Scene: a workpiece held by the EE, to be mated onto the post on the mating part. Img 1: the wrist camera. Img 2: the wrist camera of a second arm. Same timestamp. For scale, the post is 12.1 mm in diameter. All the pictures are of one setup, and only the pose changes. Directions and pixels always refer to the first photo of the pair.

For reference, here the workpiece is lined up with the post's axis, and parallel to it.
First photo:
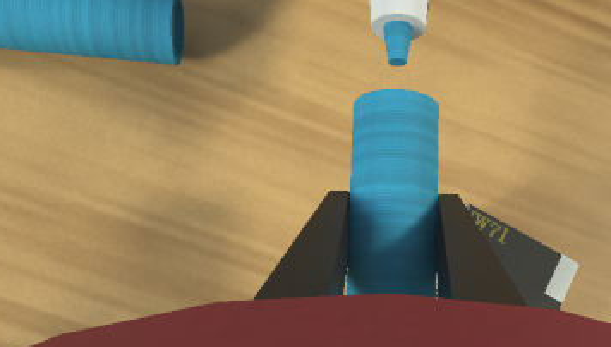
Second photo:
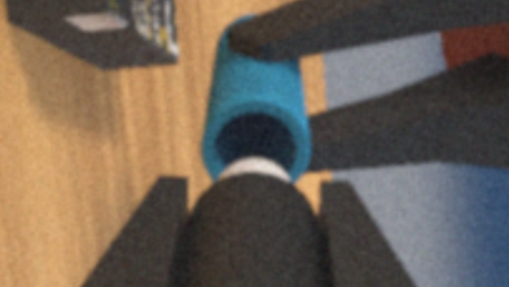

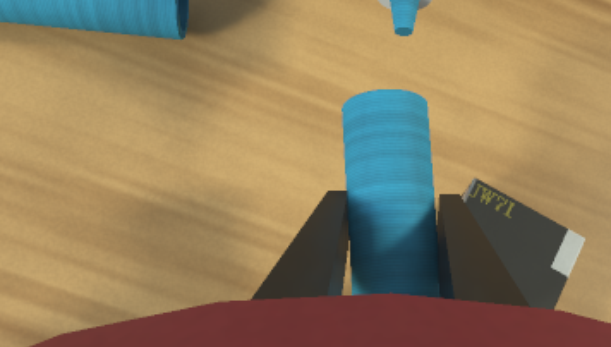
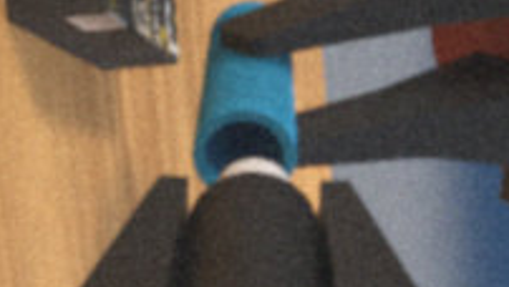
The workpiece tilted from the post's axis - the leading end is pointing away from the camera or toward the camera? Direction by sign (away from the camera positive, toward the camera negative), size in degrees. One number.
0
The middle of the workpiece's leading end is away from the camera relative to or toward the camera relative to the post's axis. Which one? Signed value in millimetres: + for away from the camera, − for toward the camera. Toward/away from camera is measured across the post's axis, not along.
1.7
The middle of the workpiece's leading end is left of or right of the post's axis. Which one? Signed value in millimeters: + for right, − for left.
-3.3
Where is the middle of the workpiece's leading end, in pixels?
[384, 106]

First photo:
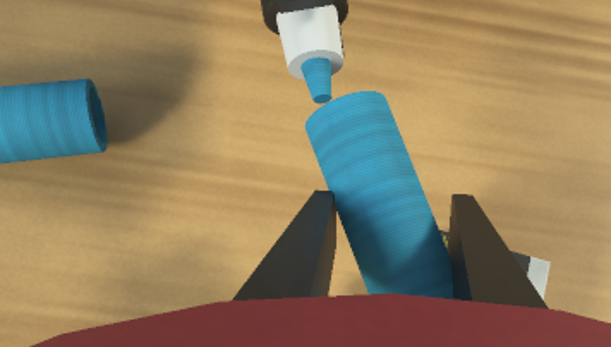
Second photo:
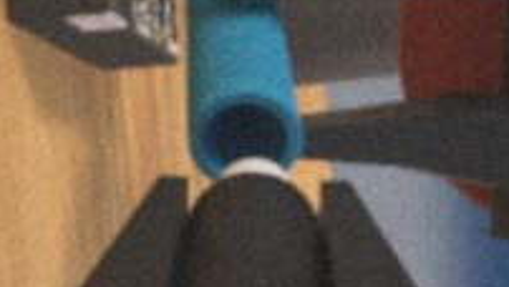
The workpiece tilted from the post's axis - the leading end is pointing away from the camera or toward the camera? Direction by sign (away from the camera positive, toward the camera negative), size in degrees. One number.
-4
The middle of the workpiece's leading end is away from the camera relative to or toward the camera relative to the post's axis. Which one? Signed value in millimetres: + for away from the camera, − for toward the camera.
1.5
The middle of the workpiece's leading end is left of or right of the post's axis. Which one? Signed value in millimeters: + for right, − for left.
3.8
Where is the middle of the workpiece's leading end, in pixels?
[345, 112]

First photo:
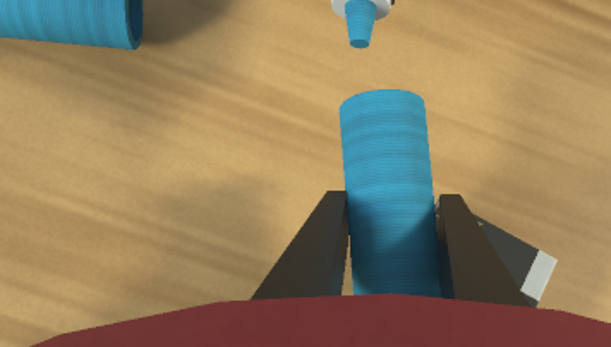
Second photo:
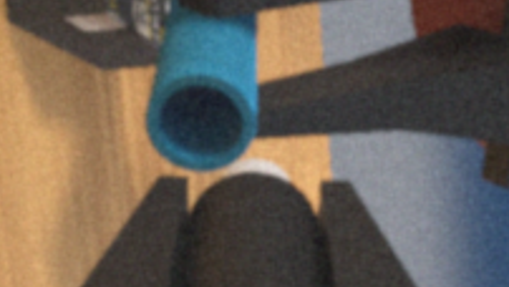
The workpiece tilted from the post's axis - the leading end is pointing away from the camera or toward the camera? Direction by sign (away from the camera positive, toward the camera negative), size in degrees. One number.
0
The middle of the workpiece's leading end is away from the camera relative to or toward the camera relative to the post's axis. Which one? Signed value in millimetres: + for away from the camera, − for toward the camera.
8.1
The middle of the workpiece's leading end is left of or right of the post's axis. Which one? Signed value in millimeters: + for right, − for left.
4.6
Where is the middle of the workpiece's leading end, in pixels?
[381, 106]

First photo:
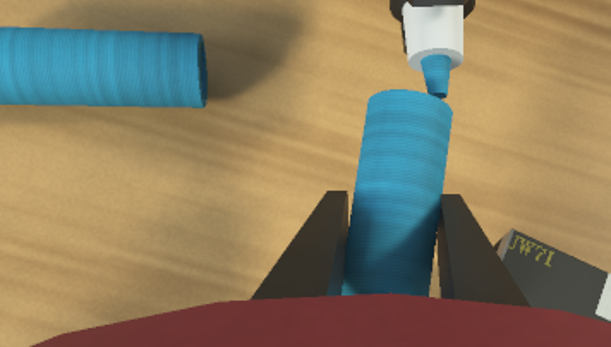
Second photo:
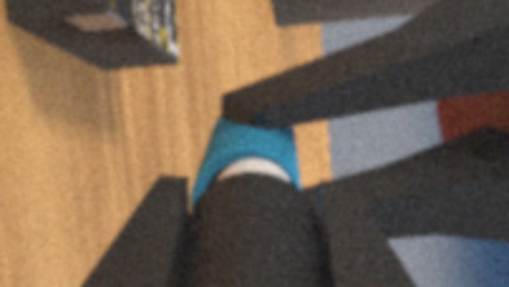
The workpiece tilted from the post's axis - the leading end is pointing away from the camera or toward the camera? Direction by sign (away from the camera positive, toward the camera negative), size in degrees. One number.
2
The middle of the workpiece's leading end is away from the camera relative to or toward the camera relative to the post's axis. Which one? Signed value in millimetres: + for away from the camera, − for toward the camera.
0.7
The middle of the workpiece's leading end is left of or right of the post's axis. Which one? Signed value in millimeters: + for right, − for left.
-5.5
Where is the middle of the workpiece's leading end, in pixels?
[410, 107]

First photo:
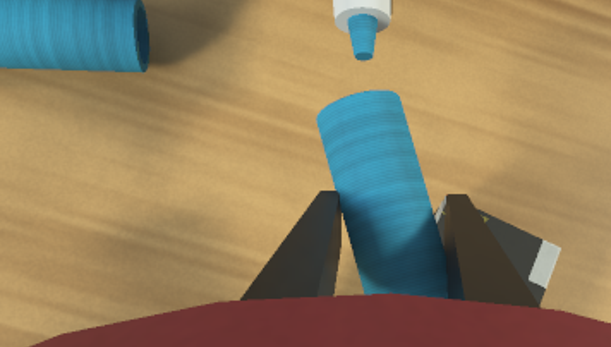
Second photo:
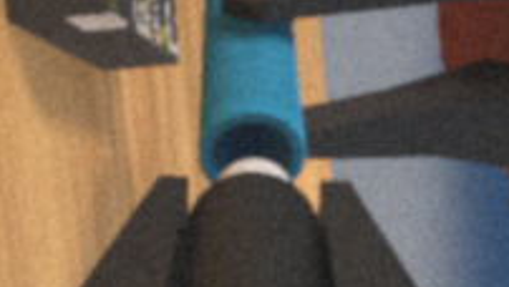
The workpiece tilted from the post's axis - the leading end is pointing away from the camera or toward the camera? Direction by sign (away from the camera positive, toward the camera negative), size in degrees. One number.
-2
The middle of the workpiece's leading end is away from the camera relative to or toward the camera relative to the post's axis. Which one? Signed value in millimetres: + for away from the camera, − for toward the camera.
0.5
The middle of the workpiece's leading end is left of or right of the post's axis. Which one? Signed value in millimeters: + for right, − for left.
-1.5
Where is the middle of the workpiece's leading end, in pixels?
[357, 108]
